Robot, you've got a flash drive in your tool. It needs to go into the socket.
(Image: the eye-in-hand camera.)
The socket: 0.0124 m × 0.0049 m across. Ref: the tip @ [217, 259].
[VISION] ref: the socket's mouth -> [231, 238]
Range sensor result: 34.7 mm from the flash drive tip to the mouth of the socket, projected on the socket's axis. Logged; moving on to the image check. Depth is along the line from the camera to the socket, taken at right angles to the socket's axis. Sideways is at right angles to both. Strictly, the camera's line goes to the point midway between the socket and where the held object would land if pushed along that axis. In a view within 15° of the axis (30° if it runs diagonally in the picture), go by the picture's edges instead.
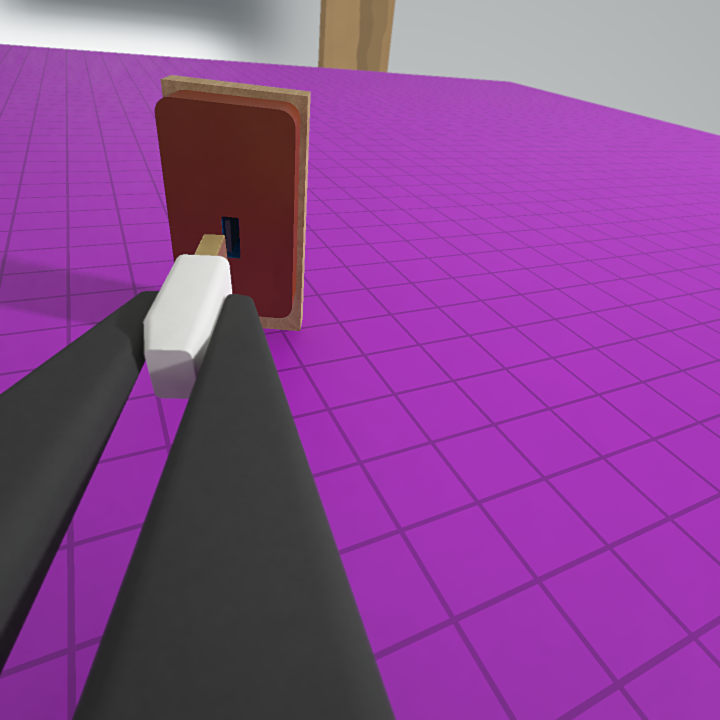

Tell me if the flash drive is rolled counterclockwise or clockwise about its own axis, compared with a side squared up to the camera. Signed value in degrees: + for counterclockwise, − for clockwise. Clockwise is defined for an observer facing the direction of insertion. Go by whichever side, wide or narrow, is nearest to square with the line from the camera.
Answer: +24

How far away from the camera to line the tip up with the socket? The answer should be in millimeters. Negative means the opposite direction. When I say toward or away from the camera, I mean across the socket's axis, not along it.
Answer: +10.3

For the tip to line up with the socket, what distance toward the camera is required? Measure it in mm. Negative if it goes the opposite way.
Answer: -10.3

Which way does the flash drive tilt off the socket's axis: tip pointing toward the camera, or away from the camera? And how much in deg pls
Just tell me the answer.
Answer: Toward, 1°

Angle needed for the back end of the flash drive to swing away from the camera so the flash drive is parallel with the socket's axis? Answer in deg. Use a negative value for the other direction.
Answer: -1

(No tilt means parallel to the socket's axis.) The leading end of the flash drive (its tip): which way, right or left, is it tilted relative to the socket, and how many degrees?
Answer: Left, 4°

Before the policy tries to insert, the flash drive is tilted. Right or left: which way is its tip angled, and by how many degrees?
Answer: Left, 4 degrees

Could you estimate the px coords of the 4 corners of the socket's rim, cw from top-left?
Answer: [221, 216], [238, 217], [240, 258], [223, 257]

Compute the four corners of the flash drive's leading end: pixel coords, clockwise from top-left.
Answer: [203, 233], [225, 234], [230, 283], [210, 282]

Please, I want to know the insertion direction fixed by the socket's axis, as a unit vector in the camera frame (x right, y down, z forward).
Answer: [-0.02, -0.58, 0.81]

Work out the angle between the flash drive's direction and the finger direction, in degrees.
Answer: 1°

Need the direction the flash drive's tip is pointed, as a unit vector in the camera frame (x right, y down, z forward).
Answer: [-0.06, -0.62, 0.78]

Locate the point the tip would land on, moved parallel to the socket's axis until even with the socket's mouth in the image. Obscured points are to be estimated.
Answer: [245, 207]

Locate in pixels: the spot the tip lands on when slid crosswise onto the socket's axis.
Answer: [200, 294]
